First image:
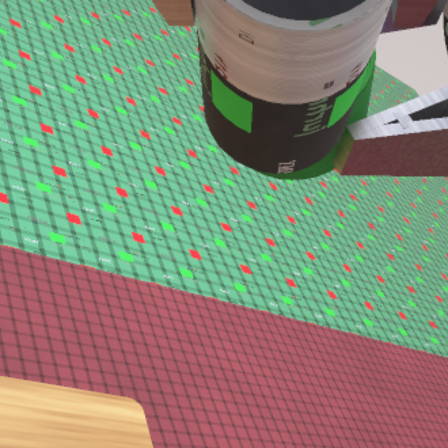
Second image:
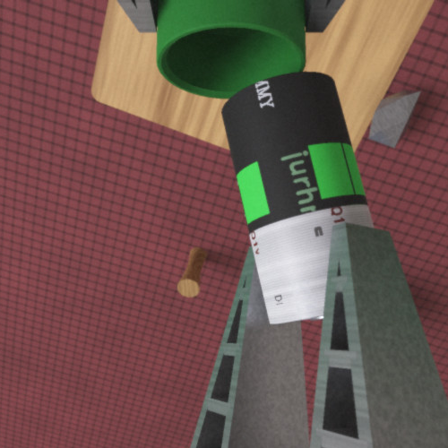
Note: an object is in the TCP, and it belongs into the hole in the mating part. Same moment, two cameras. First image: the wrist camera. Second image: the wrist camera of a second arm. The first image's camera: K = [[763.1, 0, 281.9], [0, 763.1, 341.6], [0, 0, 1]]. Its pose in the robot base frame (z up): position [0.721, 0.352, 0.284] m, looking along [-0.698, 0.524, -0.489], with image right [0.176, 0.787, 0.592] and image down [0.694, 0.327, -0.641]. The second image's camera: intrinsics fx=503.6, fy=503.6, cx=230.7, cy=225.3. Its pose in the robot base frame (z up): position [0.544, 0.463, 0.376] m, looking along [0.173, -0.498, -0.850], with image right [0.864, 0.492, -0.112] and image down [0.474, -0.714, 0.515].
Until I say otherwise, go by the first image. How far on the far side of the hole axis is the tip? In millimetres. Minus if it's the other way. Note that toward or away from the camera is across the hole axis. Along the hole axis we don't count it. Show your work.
The first image: tip at (276, 103), hole at (293, 52)
The second image: tip at (277, 99), hole at (231, 67)
Let g be the gap along the axis, d the offset away from the first image's camera, and s the offset to the right in the first image
s ≈ -4.1 mm
In the first image it looks -11.0 mm out along the axis: 0.64 g + 0.77 d + 0.01 s = -11.0
In the second image it looks 8.7 mm out along the axis: 0.88 g - 0.22 d - 0.42 s = 8.7
Solving: g = 3.6 mm, d = -17.2 mm
So: -17.2

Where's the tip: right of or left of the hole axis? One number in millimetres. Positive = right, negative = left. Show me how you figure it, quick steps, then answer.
Tip at (276, 103), hole at (293, 52)
Gap along the axis ≈ 3.5 mm
Pushed straight in, it lands at (276, 113)
Its miss has a component of 17.6 px left
Scale that way ≈ 4.27 px/mm
Offset = 17.6 / 4.27 = 4.1 mm
So: -4.1

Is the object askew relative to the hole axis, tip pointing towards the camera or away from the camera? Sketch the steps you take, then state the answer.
Tip at (276, 103)
30 mm back along its center line: (285, 34)
If it were straight, that would be at (274, 5)
The difference has a component of 26.7 px towards the camera
At about 4.29 px/mm, that's 26.7 / 4.29 = 6.2 mm
Its rear end leans asin(6.2 / 30) = 12° that way, so its tip points away from the camera
So: away

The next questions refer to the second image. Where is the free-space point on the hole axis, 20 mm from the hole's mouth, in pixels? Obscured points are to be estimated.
(231, 139)

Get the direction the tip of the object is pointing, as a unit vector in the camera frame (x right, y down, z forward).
[-0.22, -0.96, 0.15]

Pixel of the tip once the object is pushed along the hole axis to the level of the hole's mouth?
(277, 87)

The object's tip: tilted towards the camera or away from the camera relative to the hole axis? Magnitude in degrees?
towards, 3 degrees

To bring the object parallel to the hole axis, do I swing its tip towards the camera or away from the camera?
away
